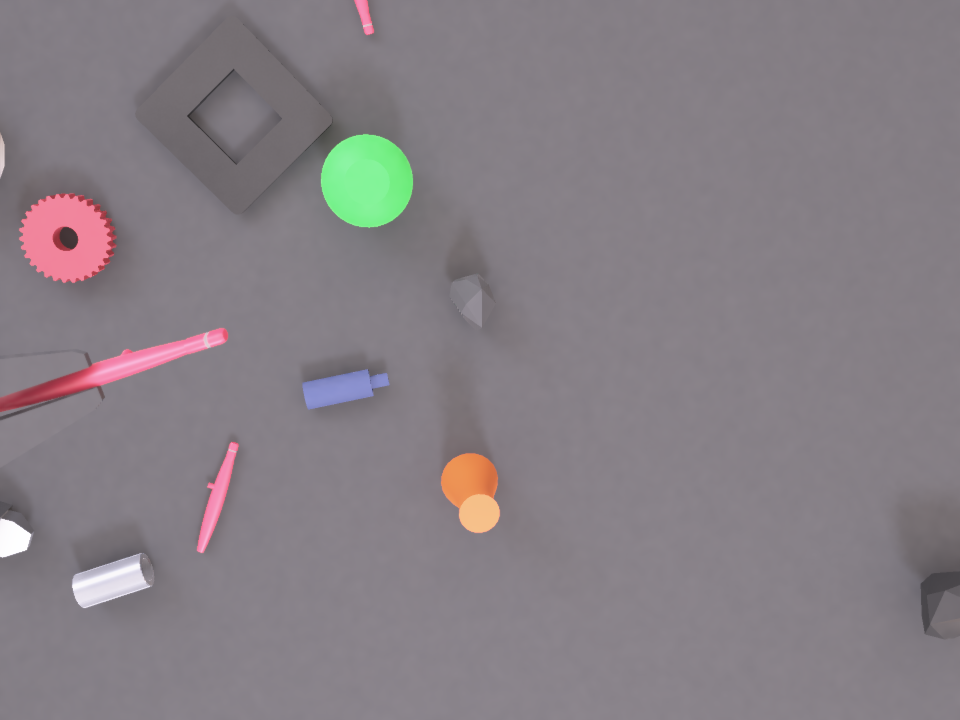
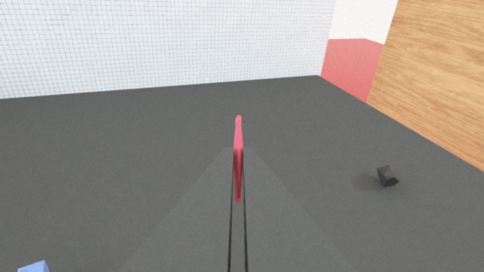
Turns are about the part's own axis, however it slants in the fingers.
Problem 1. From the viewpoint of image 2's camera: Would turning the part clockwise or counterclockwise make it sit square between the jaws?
Counterclockwise

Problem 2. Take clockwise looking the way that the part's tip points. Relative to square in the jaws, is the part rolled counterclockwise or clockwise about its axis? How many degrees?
17 degrees clockwise

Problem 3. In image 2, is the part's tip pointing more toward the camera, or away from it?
Away
